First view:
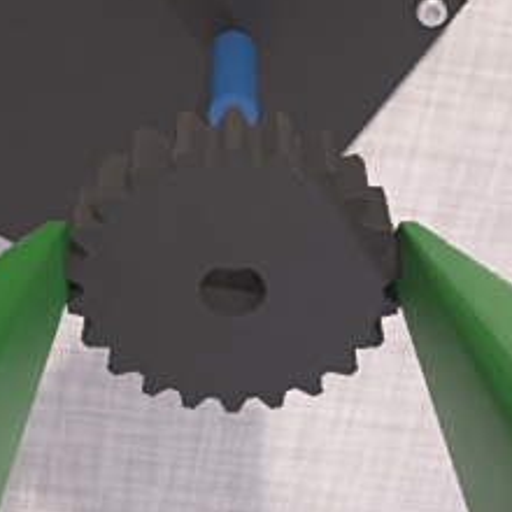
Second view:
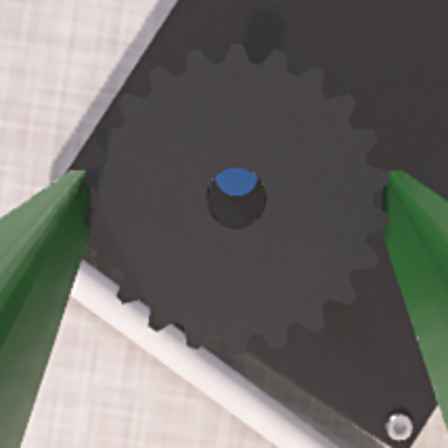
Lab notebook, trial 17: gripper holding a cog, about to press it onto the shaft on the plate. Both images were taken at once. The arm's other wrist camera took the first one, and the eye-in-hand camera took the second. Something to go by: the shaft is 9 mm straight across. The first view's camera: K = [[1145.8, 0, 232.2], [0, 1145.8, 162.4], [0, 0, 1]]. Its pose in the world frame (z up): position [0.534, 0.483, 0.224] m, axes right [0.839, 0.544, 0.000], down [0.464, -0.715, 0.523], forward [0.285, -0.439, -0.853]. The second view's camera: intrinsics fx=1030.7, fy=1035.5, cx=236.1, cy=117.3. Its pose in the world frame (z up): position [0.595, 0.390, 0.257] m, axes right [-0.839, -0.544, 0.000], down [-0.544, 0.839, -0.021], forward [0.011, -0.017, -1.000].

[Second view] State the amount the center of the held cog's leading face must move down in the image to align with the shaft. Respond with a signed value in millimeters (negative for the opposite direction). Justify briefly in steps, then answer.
Leading end at x=236, y=196, shaft at x=236, y=174
Gap along the axis ≈ 44.2 mm
Pushed straight on, it lands at x=236, y=184
Its miss has a component of 10.4 px down in the image
Scale that way ≈ 4.75 px/mm
Offset = 10.4 / 4.75 = 2.2 mm
=> -2.2
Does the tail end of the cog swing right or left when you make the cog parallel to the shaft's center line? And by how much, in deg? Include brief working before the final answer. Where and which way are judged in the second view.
Leading end at x=236, y=196
10 mm back along its center line: x=236, y=198
If it were straight, that would be at x=236, y=200
The difference has a component of 0.1 px right
At about 6.28 px/mm, that's 0.1 / 6.28 = 0.0 mm
Its tail end leans asin(0.0 / 10) = 0° that way
=> 0°
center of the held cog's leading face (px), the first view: x=232, y=245
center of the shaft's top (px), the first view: x=232, y=115
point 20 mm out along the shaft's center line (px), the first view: x=232, y=172
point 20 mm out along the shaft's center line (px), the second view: x=236, y=178
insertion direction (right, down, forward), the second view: [0.00, 0.02, 1.00]
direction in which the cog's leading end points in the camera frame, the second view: [0.00, 0.05, 1.00]
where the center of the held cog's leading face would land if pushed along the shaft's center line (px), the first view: x=232, y=105
